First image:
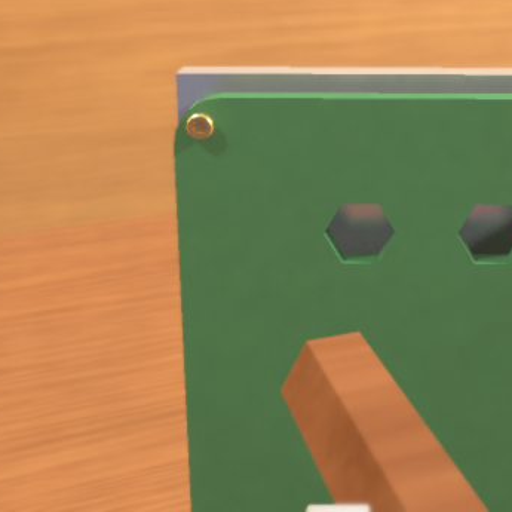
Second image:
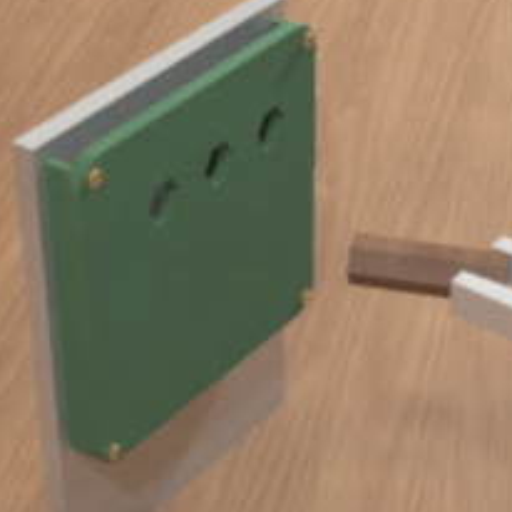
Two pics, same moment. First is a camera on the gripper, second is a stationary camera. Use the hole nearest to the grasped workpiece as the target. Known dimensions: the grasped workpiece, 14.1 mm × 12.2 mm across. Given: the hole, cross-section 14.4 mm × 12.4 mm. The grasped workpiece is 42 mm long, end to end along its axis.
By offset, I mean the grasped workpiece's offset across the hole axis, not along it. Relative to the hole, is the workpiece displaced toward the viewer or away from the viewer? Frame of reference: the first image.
Toward the viewer
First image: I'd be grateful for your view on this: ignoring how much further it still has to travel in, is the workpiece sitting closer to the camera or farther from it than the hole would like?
closer
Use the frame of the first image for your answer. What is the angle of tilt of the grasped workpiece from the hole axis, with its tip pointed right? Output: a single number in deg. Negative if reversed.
-21
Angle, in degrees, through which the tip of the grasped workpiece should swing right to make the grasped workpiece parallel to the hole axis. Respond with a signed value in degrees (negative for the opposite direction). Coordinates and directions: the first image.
21
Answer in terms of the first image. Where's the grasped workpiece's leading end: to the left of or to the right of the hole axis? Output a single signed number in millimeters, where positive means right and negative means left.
-0.9
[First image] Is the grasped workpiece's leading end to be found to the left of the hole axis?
Yes
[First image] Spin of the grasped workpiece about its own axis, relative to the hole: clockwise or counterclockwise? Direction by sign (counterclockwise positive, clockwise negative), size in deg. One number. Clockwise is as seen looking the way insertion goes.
0
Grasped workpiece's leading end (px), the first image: (333, 379)
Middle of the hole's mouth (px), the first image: (360, 233)
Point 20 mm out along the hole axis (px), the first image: (354, 274)
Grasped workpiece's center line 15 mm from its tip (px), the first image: (371, 443)
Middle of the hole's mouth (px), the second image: (164, 201)
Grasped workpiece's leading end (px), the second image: (351, 258)
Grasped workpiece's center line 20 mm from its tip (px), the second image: (424, 268)
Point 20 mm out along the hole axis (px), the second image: (221, 222)
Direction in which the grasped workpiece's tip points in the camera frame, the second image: [-0.98, -0.15, 0.12]
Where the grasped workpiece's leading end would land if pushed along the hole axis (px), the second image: (163, 188)
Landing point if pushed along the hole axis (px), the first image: (358, 213)
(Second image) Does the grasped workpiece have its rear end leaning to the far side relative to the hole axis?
Yes
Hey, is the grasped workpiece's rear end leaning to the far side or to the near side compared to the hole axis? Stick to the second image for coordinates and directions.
Far side
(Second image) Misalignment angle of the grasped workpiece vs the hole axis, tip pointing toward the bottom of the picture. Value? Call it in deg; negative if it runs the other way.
12
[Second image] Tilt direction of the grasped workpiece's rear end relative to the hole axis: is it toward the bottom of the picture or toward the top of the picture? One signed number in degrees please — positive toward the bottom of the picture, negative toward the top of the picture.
-12
